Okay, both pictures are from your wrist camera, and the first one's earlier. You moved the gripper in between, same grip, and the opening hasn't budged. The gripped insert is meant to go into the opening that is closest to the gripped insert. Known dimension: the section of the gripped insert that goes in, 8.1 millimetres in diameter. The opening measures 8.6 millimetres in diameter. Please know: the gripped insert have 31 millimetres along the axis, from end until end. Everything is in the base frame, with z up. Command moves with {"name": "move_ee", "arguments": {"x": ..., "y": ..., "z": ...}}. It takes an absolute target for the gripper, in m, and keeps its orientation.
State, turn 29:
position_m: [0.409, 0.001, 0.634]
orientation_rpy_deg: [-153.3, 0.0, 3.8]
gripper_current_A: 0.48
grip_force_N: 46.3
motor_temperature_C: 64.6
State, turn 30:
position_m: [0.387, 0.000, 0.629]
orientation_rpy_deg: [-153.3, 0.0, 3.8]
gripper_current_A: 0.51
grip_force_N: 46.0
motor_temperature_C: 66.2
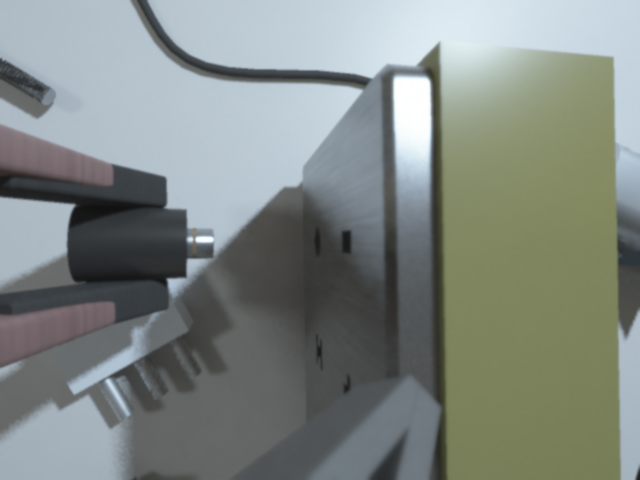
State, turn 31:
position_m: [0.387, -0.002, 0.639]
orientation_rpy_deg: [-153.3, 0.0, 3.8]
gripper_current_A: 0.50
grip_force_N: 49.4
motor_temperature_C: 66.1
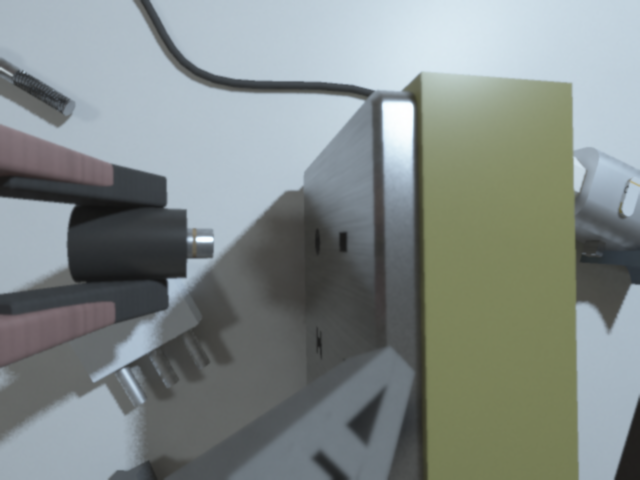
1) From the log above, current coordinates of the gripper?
[0.387, -0.002, 0.639]
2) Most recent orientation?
[-153.3, 0.0, 3.8]
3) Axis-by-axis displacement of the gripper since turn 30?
[0.000, -0.002, 0.010]
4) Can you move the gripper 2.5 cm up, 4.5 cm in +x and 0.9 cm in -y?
{"name": "move_ee", "arguments": {"x": 0.432, "y": -0.011, "z": 0.664}}
